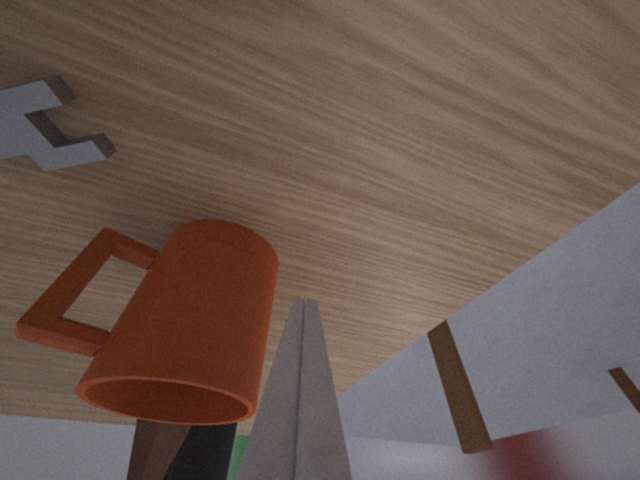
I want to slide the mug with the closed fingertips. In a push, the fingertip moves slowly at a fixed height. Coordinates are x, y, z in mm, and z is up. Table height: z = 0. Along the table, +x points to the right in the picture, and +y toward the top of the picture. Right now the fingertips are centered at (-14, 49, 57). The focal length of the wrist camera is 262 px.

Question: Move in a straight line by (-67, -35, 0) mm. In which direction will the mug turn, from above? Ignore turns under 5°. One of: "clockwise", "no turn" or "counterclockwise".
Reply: no turn
